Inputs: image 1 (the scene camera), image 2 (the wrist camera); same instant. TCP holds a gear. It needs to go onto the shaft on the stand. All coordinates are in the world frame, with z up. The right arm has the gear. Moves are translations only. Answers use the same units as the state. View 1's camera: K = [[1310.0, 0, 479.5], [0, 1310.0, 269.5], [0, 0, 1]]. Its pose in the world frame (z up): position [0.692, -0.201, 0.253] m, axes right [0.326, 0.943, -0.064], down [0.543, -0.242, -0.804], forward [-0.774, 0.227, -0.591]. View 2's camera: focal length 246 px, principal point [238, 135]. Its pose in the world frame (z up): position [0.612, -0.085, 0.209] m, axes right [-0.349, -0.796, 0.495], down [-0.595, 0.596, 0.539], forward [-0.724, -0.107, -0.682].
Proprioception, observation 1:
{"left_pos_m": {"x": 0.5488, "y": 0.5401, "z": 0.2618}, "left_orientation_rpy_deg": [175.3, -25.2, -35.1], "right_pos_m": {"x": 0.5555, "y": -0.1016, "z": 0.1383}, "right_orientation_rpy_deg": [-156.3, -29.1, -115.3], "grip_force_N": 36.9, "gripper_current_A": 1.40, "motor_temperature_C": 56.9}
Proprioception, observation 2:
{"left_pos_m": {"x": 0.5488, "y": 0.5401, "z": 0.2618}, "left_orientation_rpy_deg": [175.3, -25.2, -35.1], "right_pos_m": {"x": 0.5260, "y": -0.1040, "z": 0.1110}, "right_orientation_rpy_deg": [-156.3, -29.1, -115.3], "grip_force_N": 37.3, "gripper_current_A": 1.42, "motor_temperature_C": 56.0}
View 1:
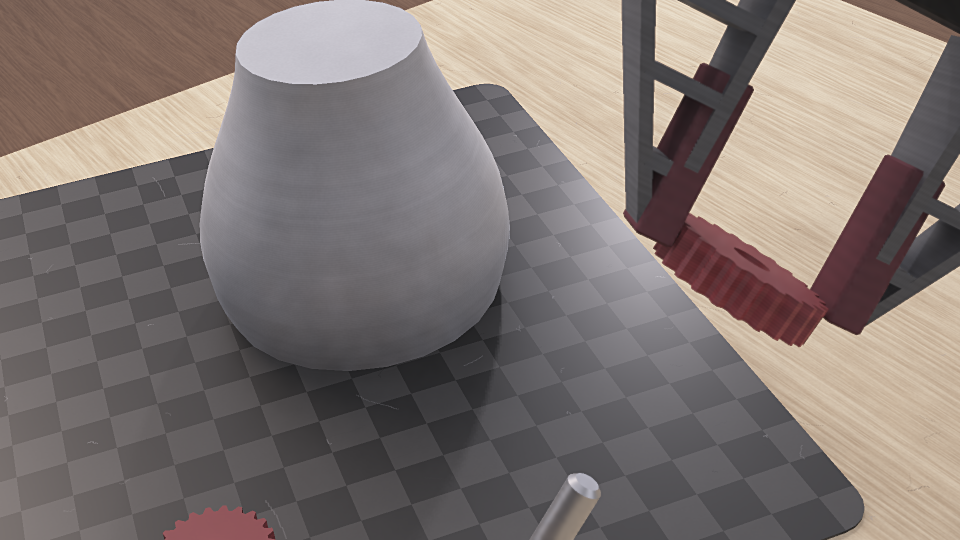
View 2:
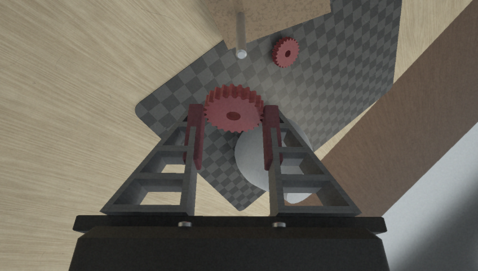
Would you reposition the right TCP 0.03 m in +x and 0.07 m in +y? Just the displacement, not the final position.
{"x": 0.0300, "y": 0.0700, "z": 0.0000}
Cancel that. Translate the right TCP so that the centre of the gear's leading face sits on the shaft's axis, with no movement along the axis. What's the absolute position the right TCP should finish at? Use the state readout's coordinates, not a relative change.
{"x": 0.5244, "y": -0.1071, "z": 0.1129}
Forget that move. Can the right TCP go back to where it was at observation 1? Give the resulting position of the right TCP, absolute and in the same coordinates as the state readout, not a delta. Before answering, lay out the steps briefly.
Now at {"x": 0.5260, "y": -0.1040, "z": 0.1110}
Move by {"x": 0.0295, "y": 0.0024, "z": 0.0273}
x: 0.5260 + 0.0295 = 0.5555
y: -0.1040 + 0.0024 = -0.1016
z: 0.1110 + 0.0273 = 0.1383
Final answer: {"x": 0.5555, "y": -0.1016, "z": 0.1383}
